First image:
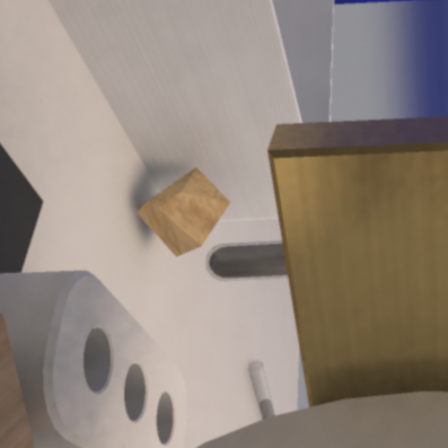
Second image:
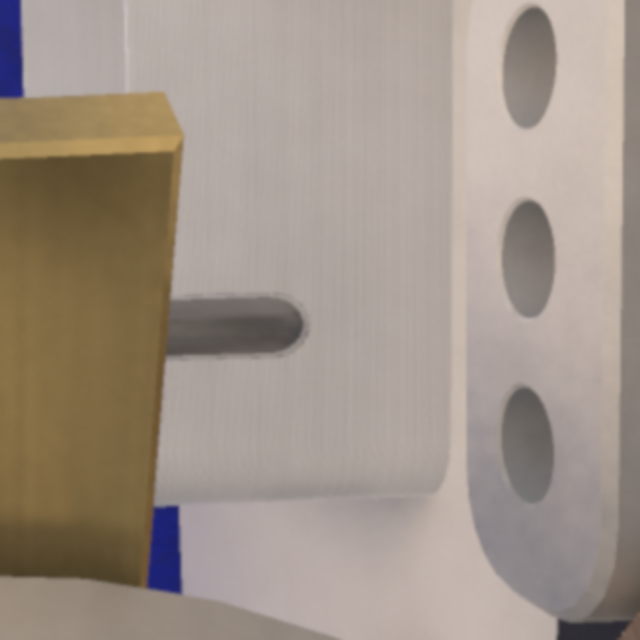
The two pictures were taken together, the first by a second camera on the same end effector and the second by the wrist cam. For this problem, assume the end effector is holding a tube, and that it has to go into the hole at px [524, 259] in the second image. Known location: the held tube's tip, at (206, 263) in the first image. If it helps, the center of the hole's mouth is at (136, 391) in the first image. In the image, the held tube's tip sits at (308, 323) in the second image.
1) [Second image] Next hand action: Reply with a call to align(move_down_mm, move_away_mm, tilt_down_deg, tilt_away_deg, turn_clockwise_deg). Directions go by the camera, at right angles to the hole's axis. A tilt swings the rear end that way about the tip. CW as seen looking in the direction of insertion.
align(-6.4, -27.1, 1, -1, 0)
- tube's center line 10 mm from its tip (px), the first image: (250, 261)
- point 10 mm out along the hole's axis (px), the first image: (182, 390)
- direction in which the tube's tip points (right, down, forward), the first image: [-1.00, 0.05, 0.01]
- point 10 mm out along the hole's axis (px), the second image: (428, 263)
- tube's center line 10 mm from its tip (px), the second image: (229, 326)
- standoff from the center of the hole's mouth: 1.48 cm
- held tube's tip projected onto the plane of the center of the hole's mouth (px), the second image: (425, 319)
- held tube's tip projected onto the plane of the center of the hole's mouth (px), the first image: (141, 266)
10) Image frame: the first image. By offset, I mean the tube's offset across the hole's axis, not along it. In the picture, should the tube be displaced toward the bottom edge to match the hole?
Yes
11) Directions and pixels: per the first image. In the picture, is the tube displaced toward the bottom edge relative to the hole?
No
